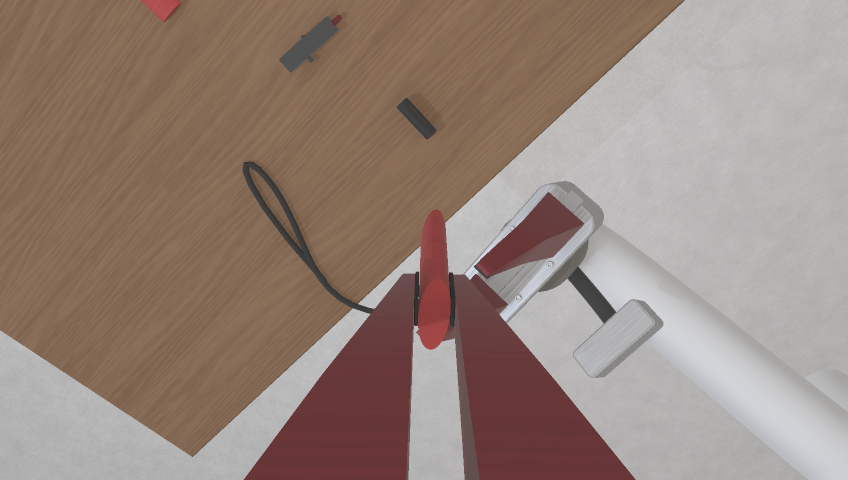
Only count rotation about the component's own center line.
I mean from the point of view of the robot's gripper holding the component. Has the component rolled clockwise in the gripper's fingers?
Yes

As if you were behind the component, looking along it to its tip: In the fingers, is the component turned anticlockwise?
No
